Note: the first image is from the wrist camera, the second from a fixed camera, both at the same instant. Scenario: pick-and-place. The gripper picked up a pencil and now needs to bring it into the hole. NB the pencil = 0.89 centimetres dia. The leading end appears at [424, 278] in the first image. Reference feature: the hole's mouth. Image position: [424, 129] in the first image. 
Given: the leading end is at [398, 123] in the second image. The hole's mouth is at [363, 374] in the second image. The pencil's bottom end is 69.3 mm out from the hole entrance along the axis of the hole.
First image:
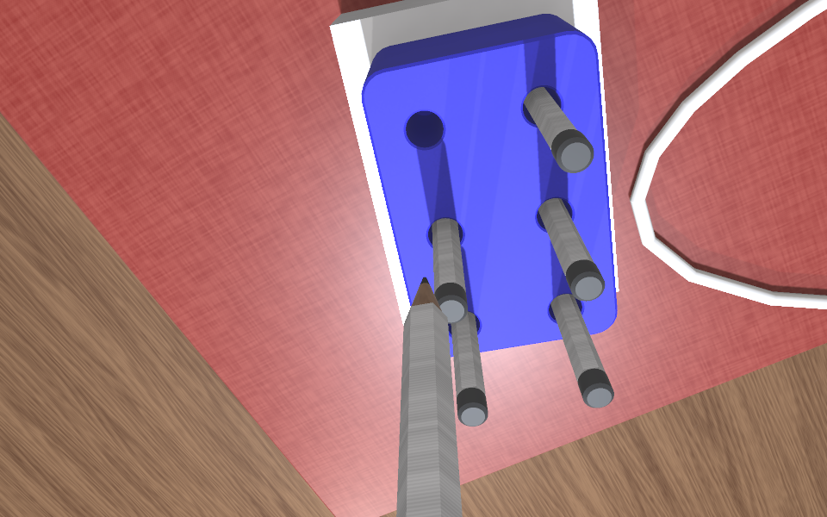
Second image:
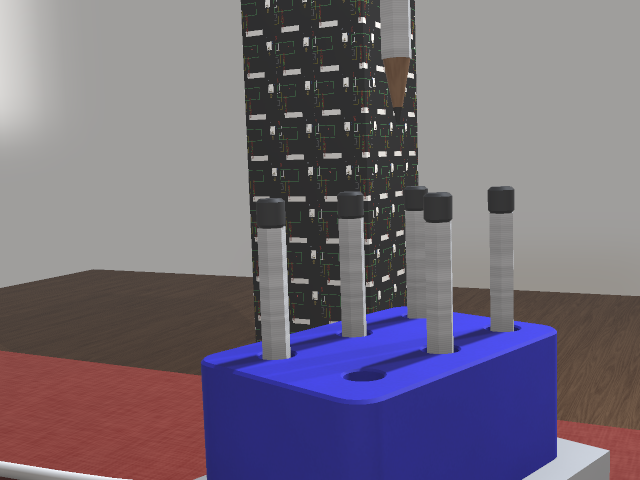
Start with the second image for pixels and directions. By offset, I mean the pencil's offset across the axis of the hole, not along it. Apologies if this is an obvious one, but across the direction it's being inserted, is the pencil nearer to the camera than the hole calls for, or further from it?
further
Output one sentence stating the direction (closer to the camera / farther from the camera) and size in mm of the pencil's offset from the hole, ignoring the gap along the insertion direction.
The pencil is 9 mm farther from the camera.
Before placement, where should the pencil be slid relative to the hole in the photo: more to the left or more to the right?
It should be slid more to the left.
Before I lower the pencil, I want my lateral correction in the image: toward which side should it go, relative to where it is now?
The left.
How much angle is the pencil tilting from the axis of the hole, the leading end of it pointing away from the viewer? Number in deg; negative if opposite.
0
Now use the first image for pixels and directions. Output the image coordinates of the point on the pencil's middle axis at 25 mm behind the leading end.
[425, 341]
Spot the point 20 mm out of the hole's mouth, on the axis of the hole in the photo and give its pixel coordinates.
[424, 149]
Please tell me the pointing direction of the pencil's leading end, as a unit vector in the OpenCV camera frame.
[0.01, -0.45, 0.89]
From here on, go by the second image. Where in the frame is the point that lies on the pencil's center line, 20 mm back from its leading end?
[396, 50]
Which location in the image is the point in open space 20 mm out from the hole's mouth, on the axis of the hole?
[361, 304]
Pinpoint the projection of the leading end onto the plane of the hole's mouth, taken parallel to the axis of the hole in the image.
[403, 365]
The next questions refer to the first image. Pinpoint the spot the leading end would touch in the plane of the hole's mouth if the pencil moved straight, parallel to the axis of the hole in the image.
[424, 174]
